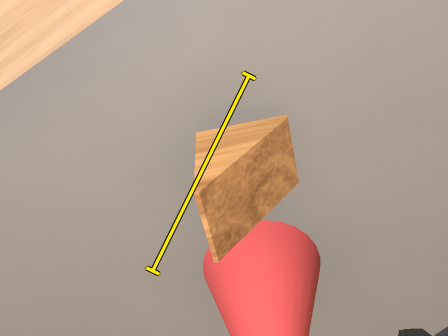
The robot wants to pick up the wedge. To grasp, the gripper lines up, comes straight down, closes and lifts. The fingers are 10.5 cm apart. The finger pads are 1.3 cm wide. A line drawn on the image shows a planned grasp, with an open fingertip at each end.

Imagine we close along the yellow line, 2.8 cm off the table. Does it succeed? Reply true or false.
false
